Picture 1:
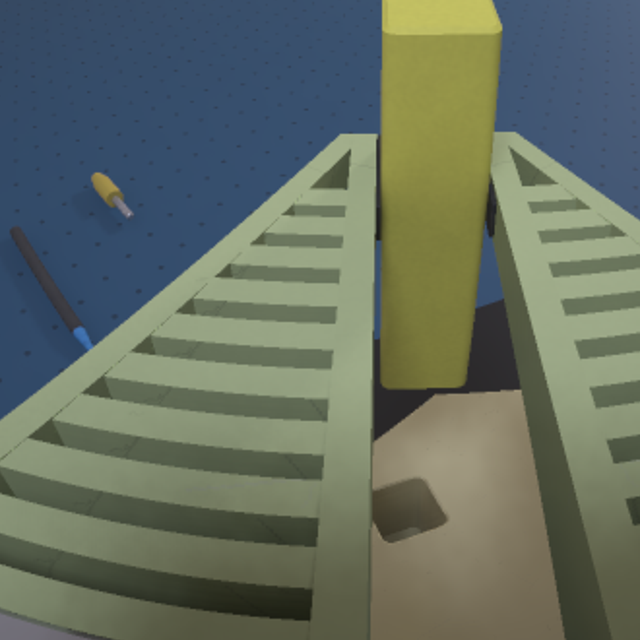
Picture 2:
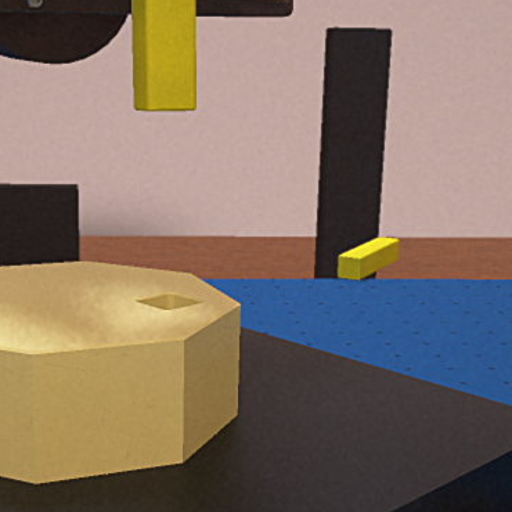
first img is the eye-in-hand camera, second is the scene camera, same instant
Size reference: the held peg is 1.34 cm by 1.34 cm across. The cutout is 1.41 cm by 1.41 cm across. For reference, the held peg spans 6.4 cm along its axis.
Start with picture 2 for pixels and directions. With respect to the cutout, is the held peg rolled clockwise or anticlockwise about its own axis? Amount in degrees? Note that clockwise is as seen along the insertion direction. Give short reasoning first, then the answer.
Across its leading end, its midline runs from [142, 110] to [186, 110]
Matched to the cutout, that would run from [147, 111] to [181, 110]
So it's rolled about 23° clockwise
Answer: 23 degrees clockwise
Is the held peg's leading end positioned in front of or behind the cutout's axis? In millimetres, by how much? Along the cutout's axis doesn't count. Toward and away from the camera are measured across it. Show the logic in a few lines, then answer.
Picture 2: leading end at [164, 110], cutout at [169, 300]
Picture 1: leading end at [421, 359], cutout at [404, 508]
Let g be the gap along the axis, d the offset away from picture 2's camera, and s the offset to the right in picture 2
s ≈ -1.5 mm
In picture 2 it looks 48.9 mm out along the axis: 0.97 g + 0.25 d = 48.9
In picture 1 it looks 25.6 mm out along the axis: 0.48 g - 0.84 d + 0.25 s = 25.6
Solving: g = 50.9 mm, d = -1.8 mm
Answer: 1.8 mm in front
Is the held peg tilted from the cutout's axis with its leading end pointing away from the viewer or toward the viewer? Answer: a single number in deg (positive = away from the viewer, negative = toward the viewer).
-2
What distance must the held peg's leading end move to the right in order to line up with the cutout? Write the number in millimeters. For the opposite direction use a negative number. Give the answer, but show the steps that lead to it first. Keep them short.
Leading end at [164, 110], cutout at [169, 300]
Gap along the axis ≈ 51.0 mm
Pushed straight in, it lands at [163, 302]
Its miss has a component of 5.5 px to the left
Scale that way ≈ 3.68 px/mm
Offset = 5.5 / 3.68 = 1.5 mm
Answer: 1.5
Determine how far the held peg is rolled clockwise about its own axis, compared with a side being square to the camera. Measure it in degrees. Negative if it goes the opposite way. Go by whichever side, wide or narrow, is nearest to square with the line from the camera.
-19
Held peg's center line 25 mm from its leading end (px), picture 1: [428, 252]
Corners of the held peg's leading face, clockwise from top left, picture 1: [384, 333], [456, 332], [462, 386], [384, 387]
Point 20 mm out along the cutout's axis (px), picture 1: [406, 461]
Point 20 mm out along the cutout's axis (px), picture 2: [169, 228]
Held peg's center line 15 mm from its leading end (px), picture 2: [163, 50]
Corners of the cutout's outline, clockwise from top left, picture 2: [132, 299], [170, 291], [205, 301], [167, 310]
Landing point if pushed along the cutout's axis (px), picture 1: [413, 504]
